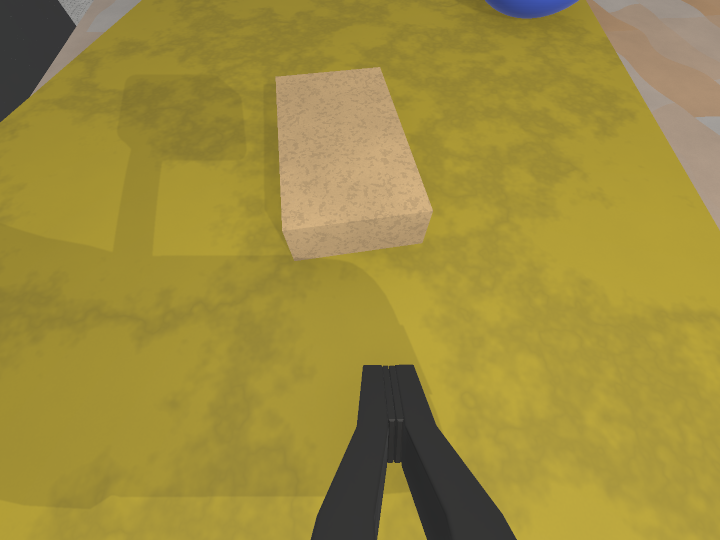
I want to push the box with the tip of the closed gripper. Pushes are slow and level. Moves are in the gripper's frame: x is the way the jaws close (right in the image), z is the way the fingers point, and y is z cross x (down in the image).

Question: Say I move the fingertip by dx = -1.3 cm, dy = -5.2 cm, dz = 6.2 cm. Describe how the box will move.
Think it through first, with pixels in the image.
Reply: The push goes from (387, 384) to (353, 214).
In the image, it goes mostly up.
The center of mass is at (342, 152). Projected to the push's height, it's at (342, 158).
The push's line passes through the center of mass.
Pushing up, through the center of mass, slides it with almost no turn.
Answer: It slides along with almost no turn.
